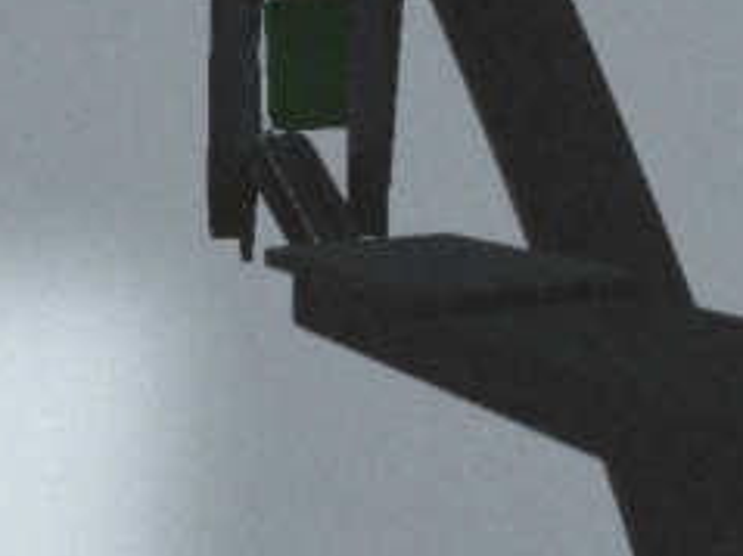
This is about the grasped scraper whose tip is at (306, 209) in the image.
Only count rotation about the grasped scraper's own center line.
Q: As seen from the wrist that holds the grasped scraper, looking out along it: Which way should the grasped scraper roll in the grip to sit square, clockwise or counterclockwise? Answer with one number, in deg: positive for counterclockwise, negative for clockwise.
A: 29
